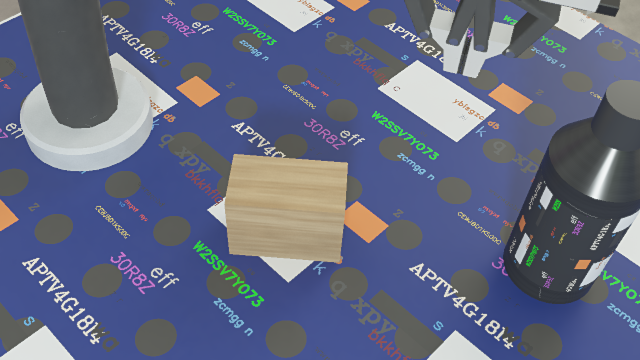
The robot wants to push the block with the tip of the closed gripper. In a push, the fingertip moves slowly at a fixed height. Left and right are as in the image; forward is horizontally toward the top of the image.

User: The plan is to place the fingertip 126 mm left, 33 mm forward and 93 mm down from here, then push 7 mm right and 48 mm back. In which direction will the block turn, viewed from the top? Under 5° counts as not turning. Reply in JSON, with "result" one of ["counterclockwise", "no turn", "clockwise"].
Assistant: {"result": "counterclockwise"}
